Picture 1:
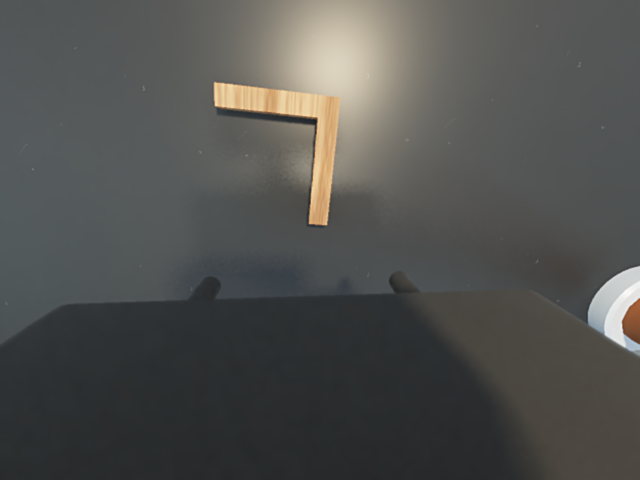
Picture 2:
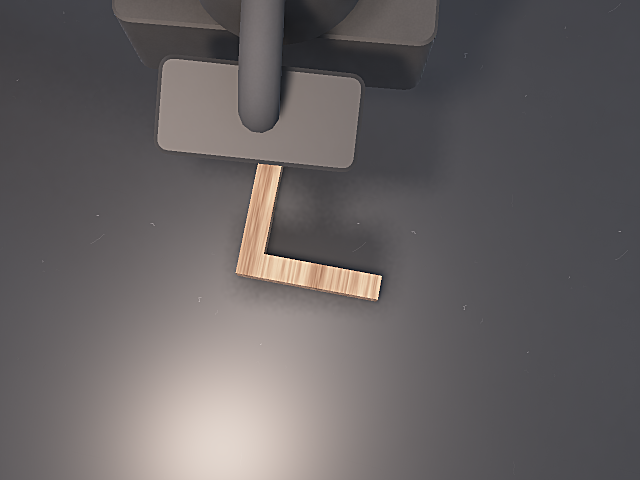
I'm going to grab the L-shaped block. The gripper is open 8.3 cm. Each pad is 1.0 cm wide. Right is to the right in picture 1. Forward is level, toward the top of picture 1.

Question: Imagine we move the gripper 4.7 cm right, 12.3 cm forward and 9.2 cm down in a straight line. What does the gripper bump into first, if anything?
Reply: Nothing
